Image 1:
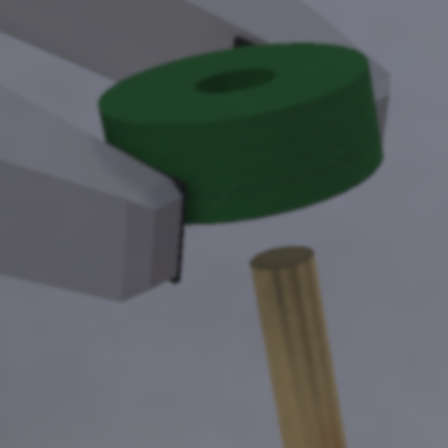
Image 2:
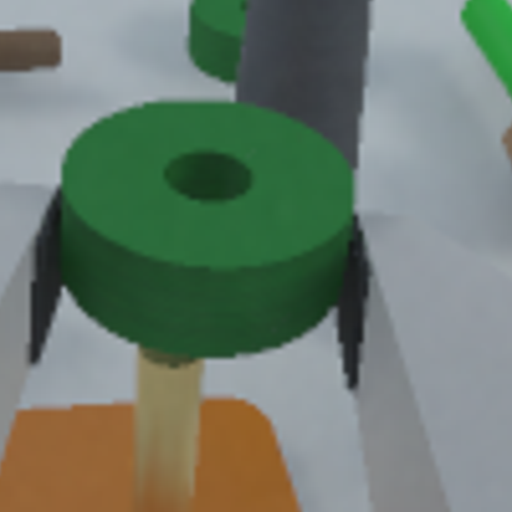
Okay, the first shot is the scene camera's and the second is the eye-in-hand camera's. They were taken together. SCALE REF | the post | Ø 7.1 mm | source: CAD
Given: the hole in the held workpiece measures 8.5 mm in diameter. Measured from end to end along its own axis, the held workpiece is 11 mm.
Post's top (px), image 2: x=171, y=344
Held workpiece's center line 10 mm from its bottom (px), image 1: x=236, y=88
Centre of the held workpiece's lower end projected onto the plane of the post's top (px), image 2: x=194, y=345

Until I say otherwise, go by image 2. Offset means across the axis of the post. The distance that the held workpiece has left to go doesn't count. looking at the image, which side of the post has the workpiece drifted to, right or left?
right

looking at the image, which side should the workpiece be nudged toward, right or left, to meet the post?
left
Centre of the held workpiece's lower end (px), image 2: x=201, y=266

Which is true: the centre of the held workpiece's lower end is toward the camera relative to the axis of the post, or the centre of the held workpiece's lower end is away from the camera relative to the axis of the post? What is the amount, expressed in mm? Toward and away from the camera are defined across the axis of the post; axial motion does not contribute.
0 mm
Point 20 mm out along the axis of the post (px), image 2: x=182, y=185
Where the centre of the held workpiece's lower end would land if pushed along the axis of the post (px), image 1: x=268, y=266
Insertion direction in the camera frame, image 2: [-0.09, 0.87, 0.48]
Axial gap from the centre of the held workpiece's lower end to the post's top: 10 mm
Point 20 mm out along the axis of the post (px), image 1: x=252, y=85
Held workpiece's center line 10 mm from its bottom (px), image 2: x=208, y=183
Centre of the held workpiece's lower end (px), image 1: x=253, y=177
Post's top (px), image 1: x=282, y=257

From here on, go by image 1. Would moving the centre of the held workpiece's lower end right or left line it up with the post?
Right
